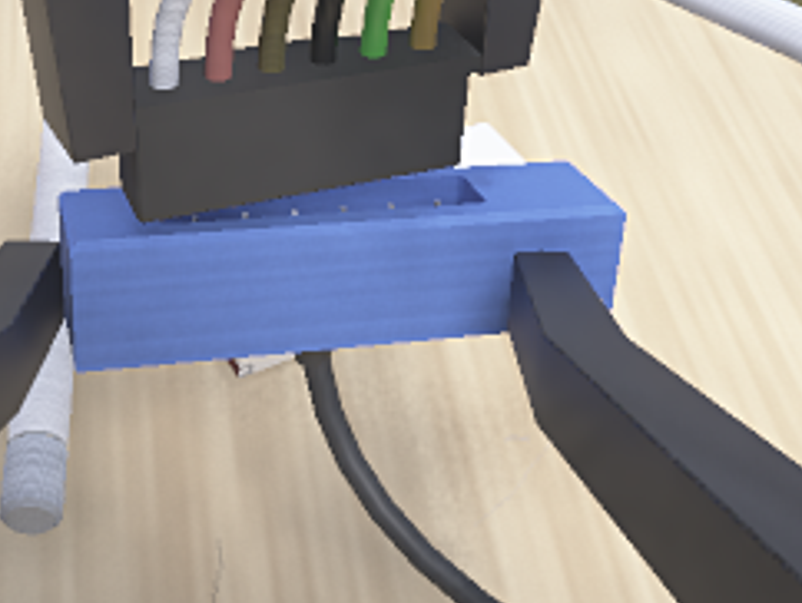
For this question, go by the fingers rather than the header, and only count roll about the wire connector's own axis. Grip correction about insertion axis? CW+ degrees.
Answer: -5°

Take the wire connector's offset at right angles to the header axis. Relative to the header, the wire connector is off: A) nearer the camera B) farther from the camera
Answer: A

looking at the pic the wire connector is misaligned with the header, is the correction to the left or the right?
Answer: to the right

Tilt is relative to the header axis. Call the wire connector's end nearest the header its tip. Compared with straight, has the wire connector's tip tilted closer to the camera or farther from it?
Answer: Farther from the camera.

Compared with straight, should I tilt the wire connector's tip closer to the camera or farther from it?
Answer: Closer to the camera.

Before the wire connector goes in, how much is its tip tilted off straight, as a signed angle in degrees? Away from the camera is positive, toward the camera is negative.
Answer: +10°

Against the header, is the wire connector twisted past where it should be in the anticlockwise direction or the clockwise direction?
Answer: anticlockwise

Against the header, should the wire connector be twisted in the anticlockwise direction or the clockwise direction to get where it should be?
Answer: clockwise
